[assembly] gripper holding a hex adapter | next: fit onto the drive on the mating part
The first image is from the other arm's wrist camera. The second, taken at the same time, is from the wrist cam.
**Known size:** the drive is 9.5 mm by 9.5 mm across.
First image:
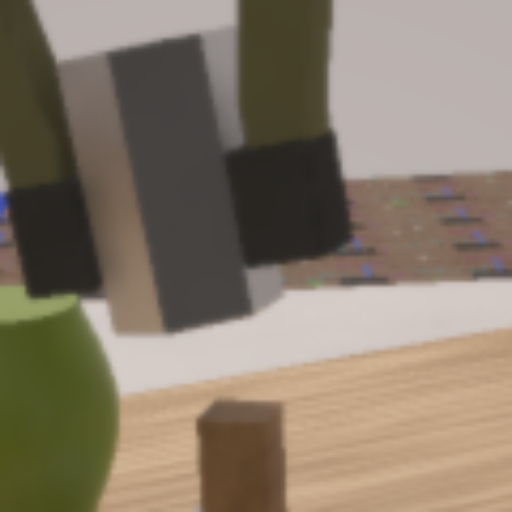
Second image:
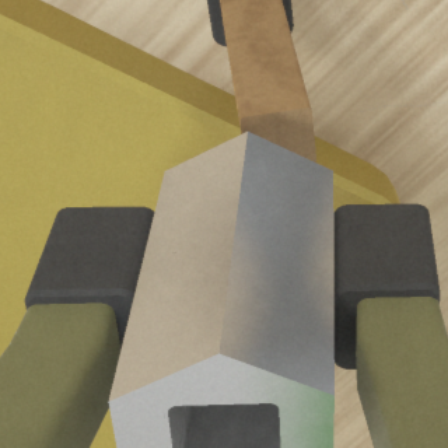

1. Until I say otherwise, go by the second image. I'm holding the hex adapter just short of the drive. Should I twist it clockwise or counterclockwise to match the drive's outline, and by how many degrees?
Counterclockwise, 4 degrees.
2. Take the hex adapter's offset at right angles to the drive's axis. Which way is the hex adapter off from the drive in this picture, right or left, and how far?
Left, 4.9 mm
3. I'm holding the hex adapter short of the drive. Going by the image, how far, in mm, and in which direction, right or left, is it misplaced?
4.9 mm, left
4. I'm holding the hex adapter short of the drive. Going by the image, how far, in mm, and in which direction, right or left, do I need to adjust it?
4.9 mm, right
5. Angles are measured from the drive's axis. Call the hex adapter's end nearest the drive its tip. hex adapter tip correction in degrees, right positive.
-9
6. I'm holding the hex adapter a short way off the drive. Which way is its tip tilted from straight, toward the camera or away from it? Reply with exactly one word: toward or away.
away
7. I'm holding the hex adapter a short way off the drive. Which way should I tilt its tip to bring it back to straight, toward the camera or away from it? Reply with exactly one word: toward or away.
toward
